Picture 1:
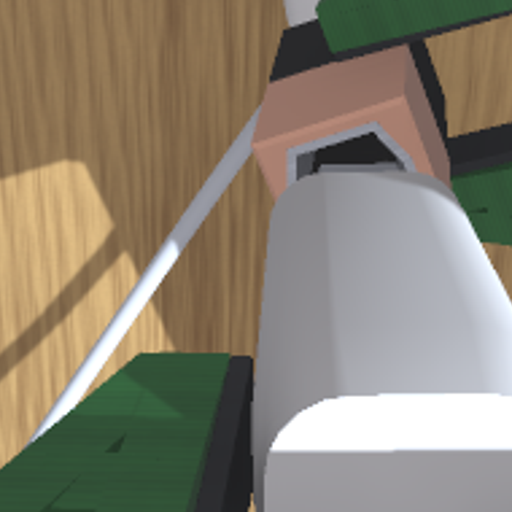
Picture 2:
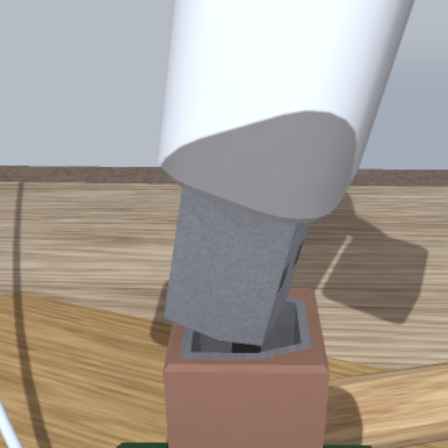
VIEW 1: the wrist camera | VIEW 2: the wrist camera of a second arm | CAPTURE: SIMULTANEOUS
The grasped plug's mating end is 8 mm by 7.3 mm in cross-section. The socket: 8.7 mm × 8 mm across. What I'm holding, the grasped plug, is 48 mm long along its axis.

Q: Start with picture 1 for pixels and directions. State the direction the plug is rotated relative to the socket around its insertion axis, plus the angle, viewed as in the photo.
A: clockwise, 20°
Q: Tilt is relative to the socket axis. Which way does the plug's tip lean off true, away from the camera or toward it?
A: Away
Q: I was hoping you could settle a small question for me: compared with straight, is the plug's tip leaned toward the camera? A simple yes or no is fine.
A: No
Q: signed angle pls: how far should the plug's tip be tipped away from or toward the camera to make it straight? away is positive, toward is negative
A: -13°
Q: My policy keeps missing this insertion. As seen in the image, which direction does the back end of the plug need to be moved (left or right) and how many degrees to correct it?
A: Left, 4 degrees
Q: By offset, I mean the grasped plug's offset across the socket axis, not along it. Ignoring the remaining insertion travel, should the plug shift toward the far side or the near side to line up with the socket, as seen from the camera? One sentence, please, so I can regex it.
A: It should shift toward the near side.
